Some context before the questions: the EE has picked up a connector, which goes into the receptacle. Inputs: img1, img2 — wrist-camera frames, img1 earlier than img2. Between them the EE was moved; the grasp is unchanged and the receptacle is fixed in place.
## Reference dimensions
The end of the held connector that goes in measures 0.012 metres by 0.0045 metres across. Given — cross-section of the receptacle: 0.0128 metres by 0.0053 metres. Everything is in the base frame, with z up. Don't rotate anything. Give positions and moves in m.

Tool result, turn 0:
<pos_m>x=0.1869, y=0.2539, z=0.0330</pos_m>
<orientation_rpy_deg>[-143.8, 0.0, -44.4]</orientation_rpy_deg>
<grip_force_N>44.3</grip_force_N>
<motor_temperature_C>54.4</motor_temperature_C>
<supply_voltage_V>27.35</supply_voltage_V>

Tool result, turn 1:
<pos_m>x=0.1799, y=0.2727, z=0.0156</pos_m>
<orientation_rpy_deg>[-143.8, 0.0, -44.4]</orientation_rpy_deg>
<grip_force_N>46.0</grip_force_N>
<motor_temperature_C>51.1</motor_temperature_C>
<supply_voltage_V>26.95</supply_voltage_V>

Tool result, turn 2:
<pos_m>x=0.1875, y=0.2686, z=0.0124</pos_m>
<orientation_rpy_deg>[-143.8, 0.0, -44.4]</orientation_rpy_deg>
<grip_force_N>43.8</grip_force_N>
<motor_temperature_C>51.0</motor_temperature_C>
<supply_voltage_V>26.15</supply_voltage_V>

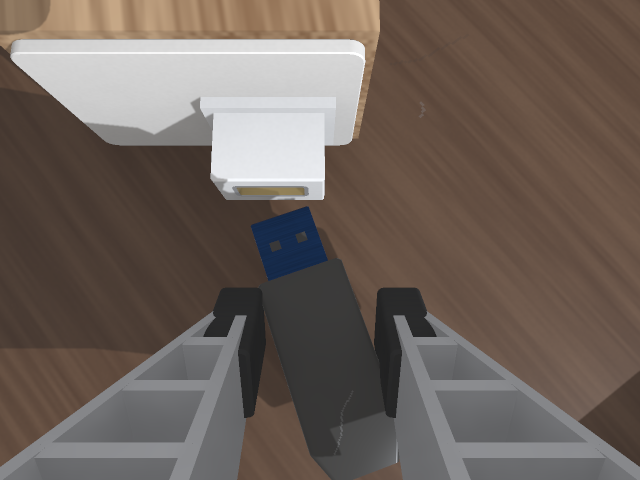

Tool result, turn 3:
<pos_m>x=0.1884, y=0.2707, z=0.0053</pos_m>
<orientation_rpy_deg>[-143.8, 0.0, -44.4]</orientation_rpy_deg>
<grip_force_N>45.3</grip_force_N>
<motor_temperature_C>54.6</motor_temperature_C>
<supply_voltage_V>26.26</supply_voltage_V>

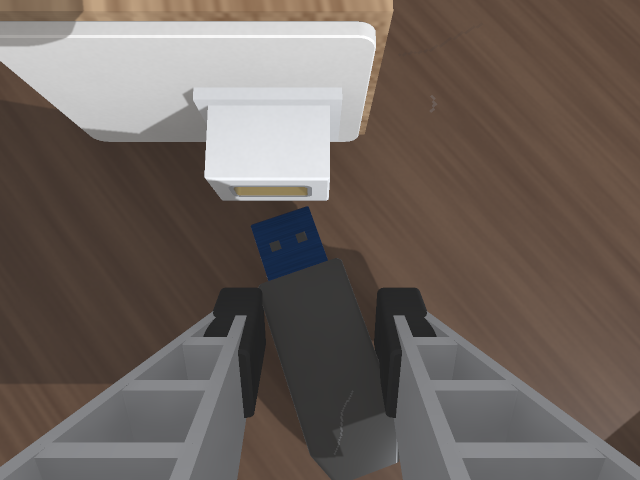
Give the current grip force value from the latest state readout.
45.3 N
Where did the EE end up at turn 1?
x=0.1799, y=0.2727, z=0.0156
